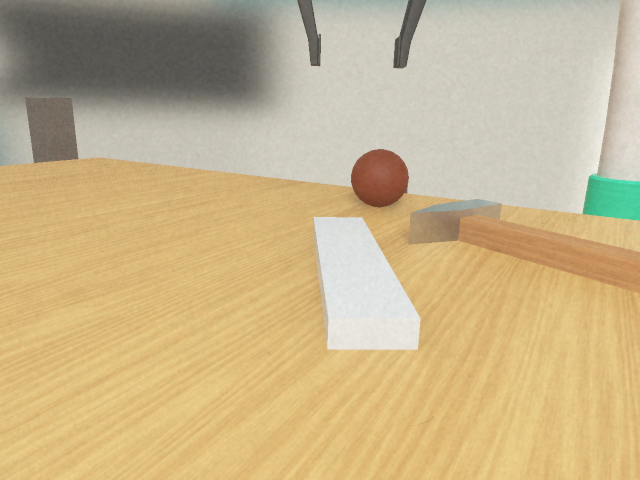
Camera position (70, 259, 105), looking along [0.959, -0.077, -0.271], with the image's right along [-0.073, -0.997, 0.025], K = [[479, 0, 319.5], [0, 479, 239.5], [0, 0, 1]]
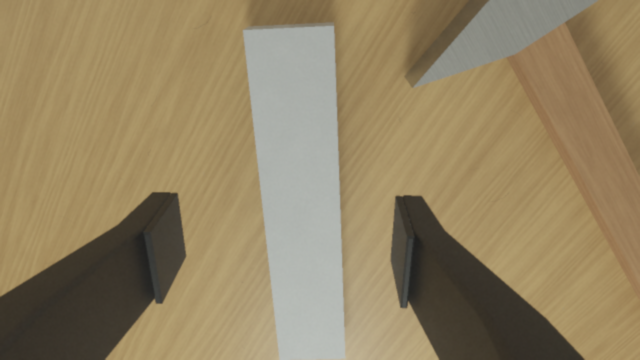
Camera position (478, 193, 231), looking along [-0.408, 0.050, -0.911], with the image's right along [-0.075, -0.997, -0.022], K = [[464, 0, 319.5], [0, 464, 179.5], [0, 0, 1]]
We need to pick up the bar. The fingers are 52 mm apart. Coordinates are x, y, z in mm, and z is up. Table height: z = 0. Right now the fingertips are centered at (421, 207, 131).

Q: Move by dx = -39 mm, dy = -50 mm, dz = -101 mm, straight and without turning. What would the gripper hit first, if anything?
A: Nothing
